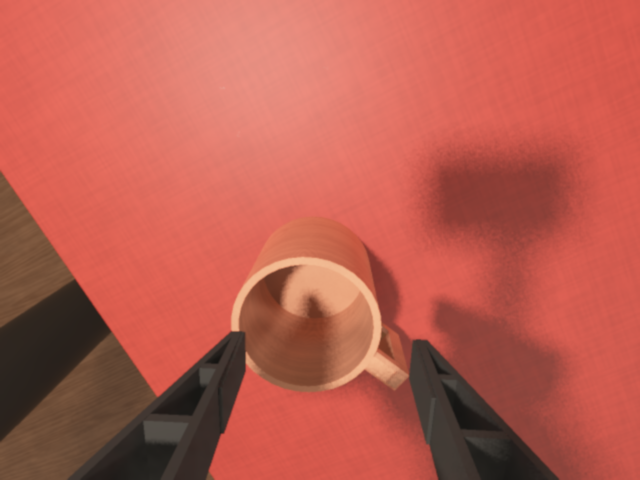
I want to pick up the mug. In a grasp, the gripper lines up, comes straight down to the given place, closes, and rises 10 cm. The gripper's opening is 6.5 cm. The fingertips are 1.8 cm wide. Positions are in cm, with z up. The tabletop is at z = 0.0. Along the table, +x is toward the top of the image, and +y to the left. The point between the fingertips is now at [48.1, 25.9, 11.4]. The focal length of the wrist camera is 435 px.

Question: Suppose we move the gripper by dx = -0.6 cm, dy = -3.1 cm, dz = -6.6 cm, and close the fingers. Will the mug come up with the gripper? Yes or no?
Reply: Yes
